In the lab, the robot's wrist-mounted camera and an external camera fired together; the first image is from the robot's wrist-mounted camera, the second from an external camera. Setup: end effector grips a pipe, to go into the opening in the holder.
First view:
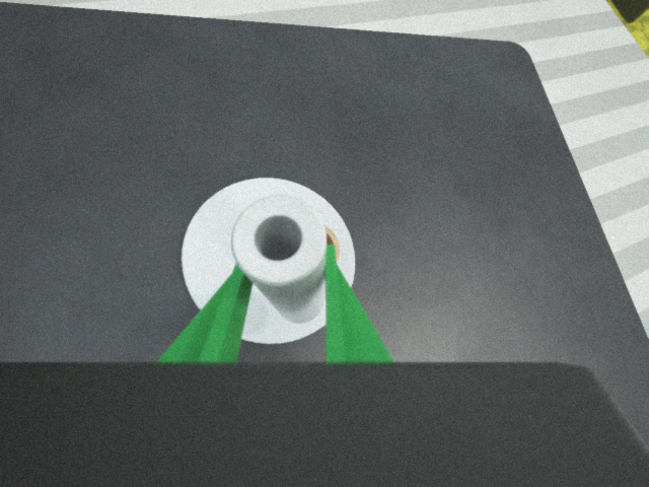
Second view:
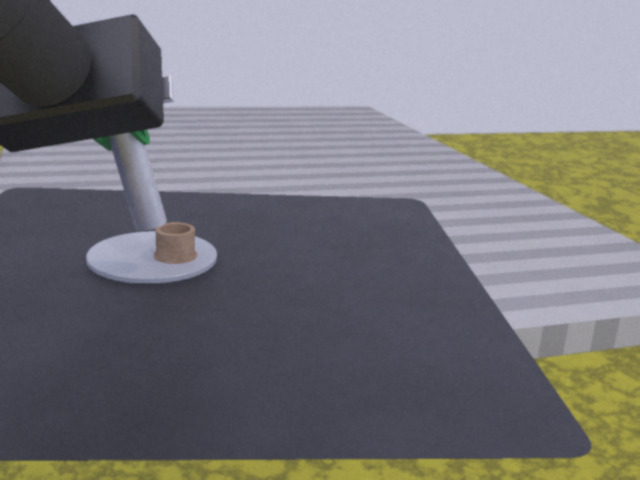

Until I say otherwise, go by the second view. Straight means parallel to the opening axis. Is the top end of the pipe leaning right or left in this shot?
Left.
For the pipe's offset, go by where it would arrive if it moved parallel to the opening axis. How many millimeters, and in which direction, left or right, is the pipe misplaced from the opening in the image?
18.1 mm, left
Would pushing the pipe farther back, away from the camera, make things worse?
No
